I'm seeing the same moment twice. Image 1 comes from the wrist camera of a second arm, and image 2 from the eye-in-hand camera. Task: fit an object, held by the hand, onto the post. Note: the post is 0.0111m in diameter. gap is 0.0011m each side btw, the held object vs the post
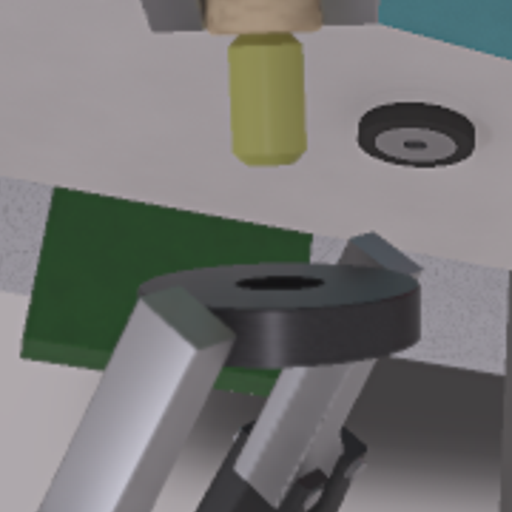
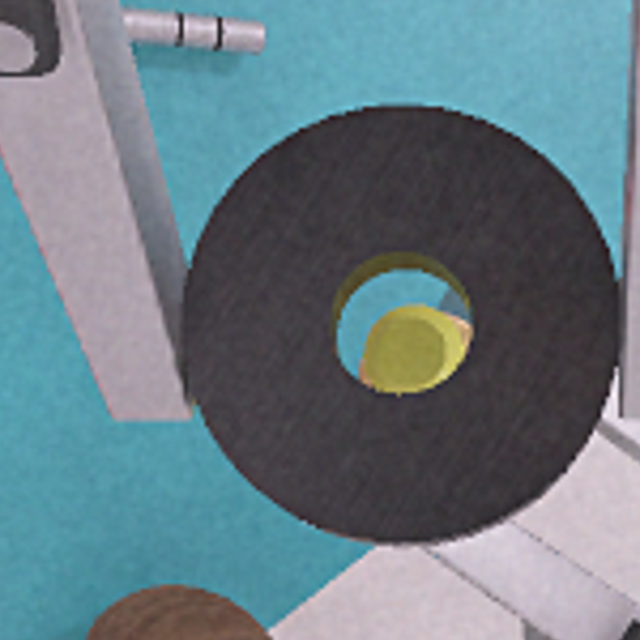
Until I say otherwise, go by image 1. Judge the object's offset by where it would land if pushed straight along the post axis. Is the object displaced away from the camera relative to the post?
No
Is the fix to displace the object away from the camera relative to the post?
Yes
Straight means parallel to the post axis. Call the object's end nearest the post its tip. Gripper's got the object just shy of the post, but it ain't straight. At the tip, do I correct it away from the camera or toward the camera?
Toward
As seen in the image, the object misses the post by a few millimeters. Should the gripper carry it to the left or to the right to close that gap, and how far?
To the left, 0.8 mm
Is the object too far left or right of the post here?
right
